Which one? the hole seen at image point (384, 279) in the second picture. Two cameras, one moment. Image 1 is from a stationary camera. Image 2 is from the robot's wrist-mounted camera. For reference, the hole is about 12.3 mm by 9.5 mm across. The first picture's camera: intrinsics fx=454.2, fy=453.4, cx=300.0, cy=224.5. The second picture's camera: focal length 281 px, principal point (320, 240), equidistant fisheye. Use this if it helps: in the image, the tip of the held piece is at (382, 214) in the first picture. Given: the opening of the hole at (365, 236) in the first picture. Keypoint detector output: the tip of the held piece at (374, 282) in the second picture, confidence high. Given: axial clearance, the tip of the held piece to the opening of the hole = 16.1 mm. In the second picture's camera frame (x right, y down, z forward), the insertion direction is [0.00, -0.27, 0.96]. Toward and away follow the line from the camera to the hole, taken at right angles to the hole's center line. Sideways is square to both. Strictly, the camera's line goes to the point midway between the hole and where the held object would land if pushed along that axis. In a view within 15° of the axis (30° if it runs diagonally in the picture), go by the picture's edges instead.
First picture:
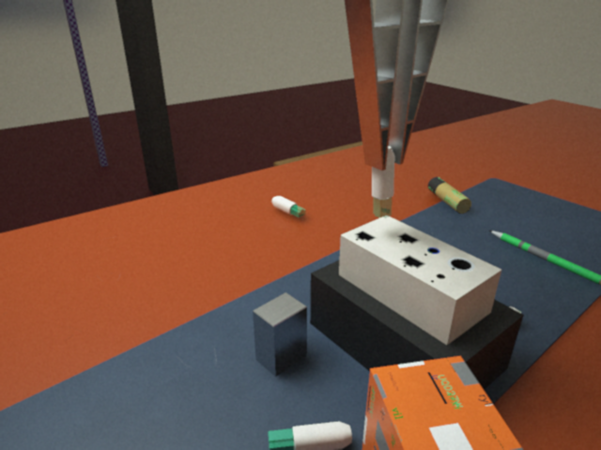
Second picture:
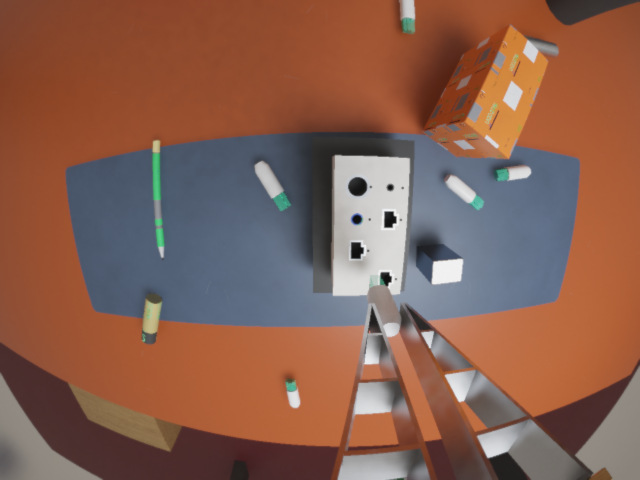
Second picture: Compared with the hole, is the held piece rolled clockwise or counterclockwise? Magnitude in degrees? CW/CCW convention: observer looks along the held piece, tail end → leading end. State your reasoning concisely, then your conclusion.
Across its leading end, its midline runs from (367, 282) to (380, 282)
Matched to the hole, that would run from (367, 282) to (380, 282)
So it's rolled about 0°
So: 0 degrees
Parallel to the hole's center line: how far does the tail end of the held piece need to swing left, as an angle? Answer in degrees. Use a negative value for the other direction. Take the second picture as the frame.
-2
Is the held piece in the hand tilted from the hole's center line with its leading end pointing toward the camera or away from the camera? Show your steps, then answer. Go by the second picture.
If it were straight, the held piece would be seen about 27° from end-on
It's seen about 31° from end-on
Its tail end leans 31 - 27 = 4° away from the camera, so its leading end points toward the camera
So: toward
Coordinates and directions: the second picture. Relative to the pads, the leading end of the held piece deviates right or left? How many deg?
0 degrees
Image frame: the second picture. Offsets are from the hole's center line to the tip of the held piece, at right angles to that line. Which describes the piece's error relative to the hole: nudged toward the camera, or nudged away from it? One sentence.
It's nudged toward the camera.
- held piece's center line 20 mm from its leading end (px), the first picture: (382, 189)
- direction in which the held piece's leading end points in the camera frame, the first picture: [0.06, 0.91, 0.42]
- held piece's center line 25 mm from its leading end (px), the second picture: (381, 303)
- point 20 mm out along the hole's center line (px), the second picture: (390, 291)
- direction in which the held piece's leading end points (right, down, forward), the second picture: [-0.01, -0.35, 0.94]
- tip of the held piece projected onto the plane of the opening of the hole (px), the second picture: (370, 273)
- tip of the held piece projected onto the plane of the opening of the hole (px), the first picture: (380, 234)
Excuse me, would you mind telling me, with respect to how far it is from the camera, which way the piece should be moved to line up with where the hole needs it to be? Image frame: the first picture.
Nearer the camera
